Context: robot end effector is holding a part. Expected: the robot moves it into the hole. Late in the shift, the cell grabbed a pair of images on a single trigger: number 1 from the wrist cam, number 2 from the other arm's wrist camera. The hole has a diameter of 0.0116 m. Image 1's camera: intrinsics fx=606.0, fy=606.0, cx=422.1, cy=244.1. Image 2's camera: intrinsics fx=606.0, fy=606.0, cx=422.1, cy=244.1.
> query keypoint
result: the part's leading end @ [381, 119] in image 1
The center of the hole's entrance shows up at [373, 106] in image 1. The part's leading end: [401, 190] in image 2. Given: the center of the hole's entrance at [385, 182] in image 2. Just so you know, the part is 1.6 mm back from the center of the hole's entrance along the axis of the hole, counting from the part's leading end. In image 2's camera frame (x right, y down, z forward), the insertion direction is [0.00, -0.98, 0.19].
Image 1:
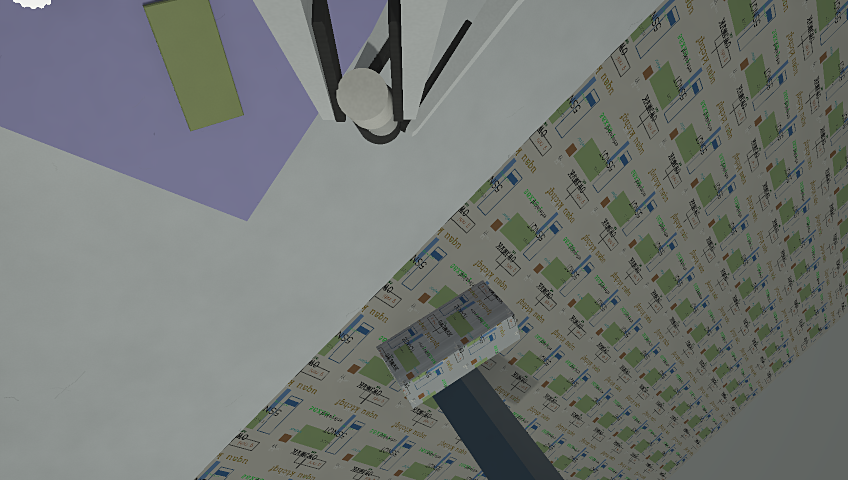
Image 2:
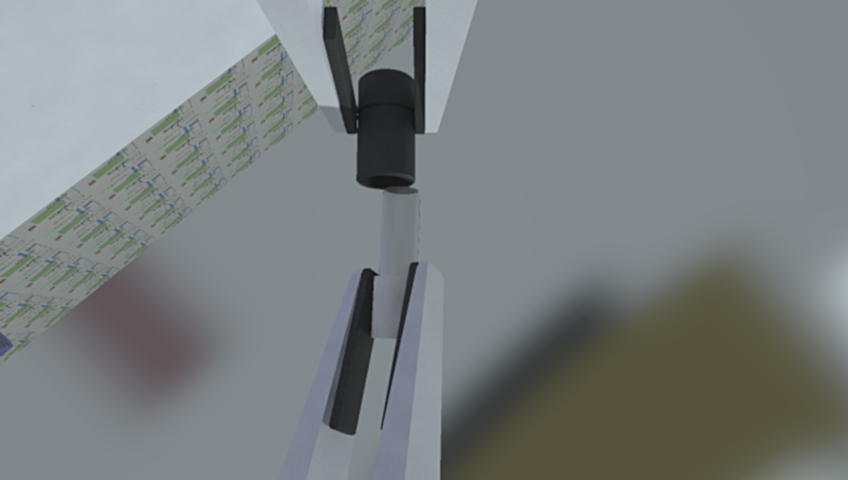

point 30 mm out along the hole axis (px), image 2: [384, 302]

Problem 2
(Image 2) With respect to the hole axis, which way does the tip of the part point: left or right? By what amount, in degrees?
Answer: 2° right

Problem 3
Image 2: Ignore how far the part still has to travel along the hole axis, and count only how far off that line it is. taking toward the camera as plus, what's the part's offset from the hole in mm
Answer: -1.8 mm
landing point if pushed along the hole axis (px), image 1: [381, 120]
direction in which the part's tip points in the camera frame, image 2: [0.04, -0.99, 0.14]
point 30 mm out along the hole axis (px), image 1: [364, 83]

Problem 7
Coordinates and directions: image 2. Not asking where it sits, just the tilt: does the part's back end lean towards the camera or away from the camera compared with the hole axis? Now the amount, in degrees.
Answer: 3° away
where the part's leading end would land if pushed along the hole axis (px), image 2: [401, 184]
